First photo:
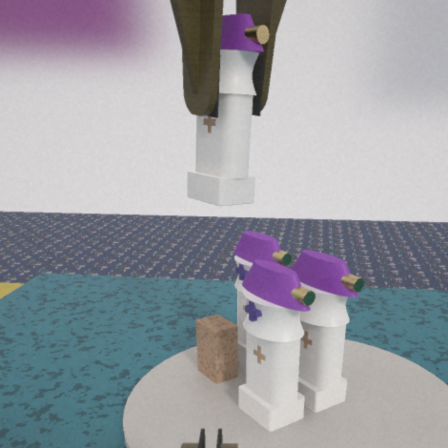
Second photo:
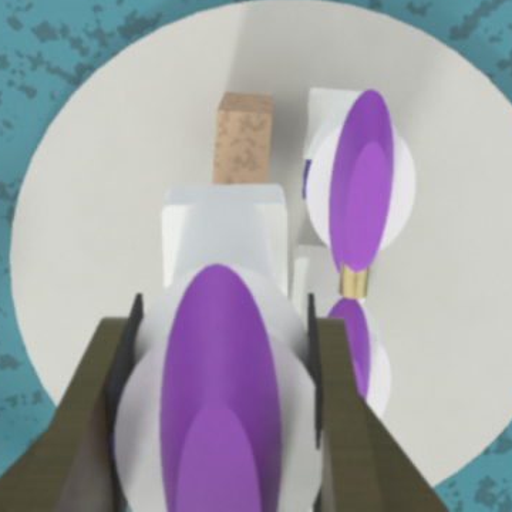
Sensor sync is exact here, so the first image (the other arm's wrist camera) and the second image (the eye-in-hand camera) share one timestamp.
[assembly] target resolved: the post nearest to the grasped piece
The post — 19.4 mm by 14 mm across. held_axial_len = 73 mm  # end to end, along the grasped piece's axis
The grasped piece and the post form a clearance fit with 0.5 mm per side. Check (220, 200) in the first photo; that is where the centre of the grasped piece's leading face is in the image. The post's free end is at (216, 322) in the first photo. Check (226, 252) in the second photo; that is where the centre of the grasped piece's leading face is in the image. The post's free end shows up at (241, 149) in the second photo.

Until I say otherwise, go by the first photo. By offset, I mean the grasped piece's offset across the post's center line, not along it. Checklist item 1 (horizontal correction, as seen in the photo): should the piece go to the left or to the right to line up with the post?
Left
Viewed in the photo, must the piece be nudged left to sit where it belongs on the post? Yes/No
Yes
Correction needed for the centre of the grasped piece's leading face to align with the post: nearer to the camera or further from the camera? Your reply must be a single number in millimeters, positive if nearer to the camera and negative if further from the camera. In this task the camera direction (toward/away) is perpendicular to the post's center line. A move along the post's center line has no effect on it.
-4
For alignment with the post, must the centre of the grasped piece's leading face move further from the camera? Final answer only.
yes
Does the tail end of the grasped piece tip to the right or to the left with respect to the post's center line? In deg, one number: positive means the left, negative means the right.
-3
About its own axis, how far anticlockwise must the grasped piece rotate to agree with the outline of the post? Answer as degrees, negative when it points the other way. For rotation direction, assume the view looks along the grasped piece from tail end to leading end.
-5
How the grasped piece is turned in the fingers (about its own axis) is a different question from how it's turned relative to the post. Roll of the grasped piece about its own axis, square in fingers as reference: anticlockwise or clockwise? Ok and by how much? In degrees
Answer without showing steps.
0°
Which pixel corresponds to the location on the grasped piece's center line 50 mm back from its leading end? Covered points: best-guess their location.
(224, 80)
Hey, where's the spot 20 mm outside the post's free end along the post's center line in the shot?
(215, 286)
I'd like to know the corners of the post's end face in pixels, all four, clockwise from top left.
(195, 320), (217, 314), (237, 325), (215, 332)
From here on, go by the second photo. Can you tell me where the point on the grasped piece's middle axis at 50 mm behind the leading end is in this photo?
(222, 399)
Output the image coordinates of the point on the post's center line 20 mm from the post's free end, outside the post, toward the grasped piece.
(238, 168)
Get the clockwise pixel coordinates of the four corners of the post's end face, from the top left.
(217, 110), (272, 114), (266, 188), (212, 183)
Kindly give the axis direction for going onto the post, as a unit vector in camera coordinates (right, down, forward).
[0.03, -0.22, 0.97]
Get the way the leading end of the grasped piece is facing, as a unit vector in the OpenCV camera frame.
[-0.02, -0.25, 0.97]
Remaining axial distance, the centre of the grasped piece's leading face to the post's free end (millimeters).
64 mm
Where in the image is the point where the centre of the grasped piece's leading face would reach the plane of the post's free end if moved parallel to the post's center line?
(241, 168)
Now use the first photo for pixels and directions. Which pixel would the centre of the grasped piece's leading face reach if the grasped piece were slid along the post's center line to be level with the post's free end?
(222, 325)
